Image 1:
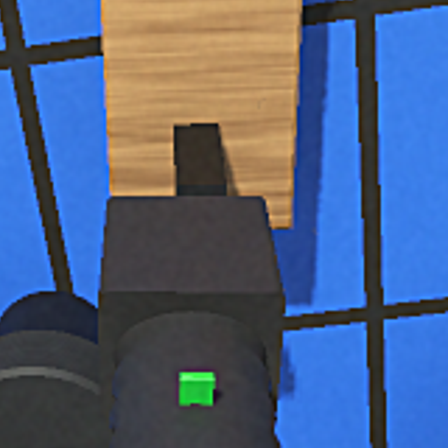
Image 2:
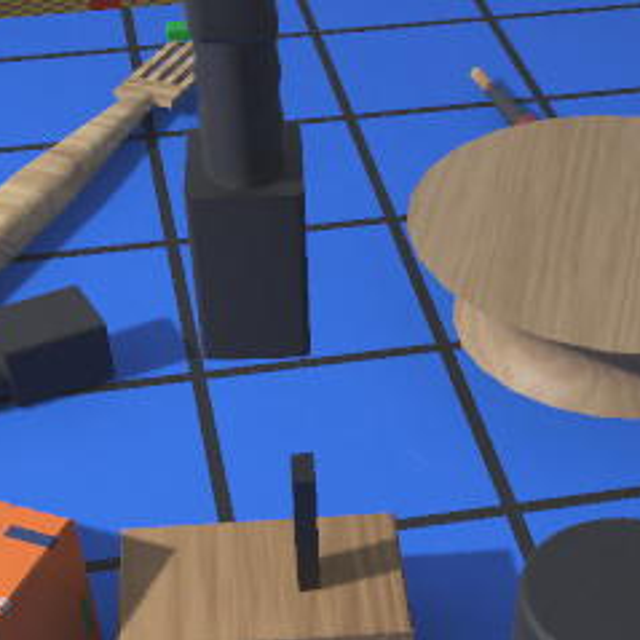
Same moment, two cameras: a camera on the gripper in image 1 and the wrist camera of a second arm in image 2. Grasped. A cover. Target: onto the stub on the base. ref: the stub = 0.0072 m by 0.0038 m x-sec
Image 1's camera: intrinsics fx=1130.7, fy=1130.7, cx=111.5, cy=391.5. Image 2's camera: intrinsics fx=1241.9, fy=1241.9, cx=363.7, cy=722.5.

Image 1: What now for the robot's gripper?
Move the cover 2.6 mm right and 5.8 mm away from the camera. Then guide it straight on.
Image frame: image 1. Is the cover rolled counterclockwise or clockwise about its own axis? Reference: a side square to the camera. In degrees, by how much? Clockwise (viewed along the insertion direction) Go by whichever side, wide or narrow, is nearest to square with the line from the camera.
Clockwise, 4°
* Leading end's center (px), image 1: [184, 253]
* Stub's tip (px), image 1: [201, 197]
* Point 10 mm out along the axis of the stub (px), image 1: [203, 227]
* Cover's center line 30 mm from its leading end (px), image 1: [191, 394]
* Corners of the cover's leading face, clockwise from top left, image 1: [106, 194], [266, 194], [258, 308], [108, 308]
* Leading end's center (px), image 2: [256, 322]
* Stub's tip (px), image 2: [302, 467]
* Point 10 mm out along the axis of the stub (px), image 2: [300, 416]
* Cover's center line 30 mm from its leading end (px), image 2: [240, 106]
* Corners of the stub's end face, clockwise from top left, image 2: [289, 453], [313, 452], [316, 481], [292, 482]
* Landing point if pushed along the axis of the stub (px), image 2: [268, 481]
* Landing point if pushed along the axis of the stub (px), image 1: [179, 160]
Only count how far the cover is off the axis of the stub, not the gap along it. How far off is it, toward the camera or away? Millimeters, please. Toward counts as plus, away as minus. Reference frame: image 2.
+3.0 mm
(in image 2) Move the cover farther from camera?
Yes
